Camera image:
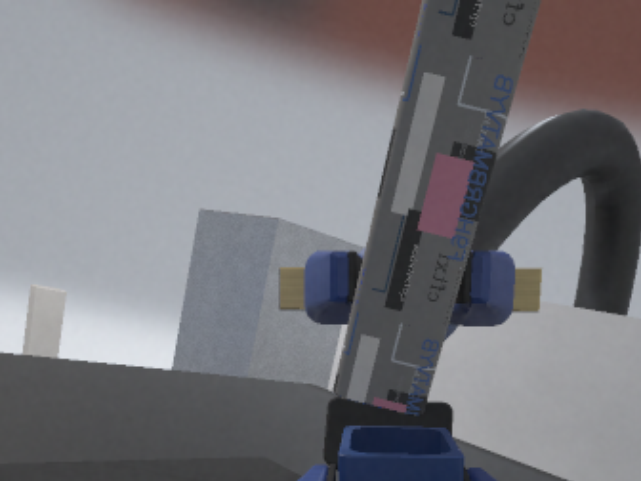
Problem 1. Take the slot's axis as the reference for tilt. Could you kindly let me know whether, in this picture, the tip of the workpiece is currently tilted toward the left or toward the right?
The tip is tilted toward the left.
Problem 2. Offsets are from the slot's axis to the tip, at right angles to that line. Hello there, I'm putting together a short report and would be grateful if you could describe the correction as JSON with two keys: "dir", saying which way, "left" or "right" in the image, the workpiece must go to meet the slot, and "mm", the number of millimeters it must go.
{"dir": "right", "mm": 5.1}
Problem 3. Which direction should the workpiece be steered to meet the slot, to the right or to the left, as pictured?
It should be steered to the right.
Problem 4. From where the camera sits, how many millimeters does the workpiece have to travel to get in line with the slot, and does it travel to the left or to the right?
5.1 mm, to the right
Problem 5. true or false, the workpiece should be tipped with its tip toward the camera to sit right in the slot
true
